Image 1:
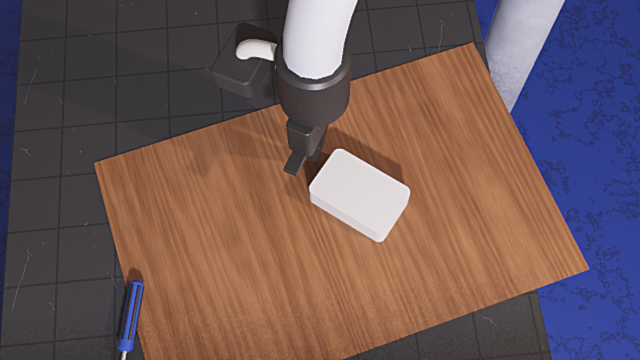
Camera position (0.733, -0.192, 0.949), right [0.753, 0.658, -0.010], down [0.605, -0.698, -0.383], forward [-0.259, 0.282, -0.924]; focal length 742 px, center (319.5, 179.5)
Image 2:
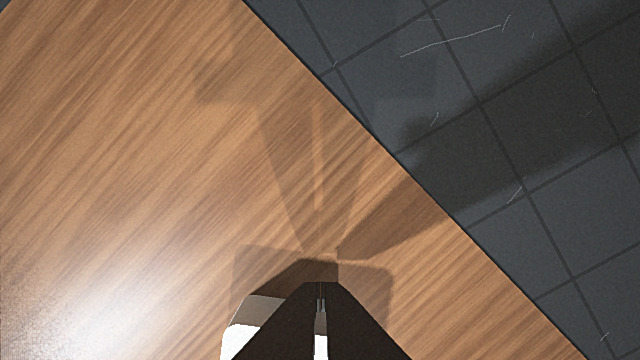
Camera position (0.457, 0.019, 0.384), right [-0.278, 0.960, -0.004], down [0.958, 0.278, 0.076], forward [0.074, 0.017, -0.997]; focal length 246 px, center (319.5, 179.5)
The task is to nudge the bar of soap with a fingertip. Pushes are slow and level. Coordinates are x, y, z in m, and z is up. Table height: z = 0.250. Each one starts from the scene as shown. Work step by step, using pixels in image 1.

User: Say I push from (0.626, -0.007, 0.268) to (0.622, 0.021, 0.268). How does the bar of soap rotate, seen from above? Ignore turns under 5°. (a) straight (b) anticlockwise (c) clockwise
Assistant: Center of mass: (359, 194)
Path: (370, 250) to (385, 227)
Looking along the push, its line passes 0.040 m right of the center of mass.
Pushing on the right turns it counterclockwise.
Answer: b

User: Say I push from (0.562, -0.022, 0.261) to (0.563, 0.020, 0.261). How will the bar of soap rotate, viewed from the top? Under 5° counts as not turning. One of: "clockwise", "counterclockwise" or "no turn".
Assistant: Center of mass: (359, 194)
Path: (310, 222) to (338, 192)
Looking along the push, its line passes 0.017 m left of the center of mass.
Pushing on the left turns it clockwise.
Answer: clockwise

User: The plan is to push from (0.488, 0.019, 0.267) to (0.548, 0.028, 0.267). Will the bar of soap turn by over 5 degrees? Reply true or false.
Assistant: Center of mass: (359, 194)
Path: (281, 146) to (332, 176)
Looking along the push, its line passes 0.001 m left of the center of mass.
That leaves almost no lever to turn it.
Answer: false

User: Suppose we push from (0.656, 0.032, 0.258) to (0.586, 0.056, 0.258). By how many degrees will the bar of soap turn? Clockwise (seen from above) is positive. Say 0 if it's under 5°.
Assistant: Center of mass: (359, 194)
Path: (419, 243) to (379, 182)
Looking along the push, its line passes 0.026 m right of the center of mass.
Pushing on the right turns it counterclockwise.
Answer: -23
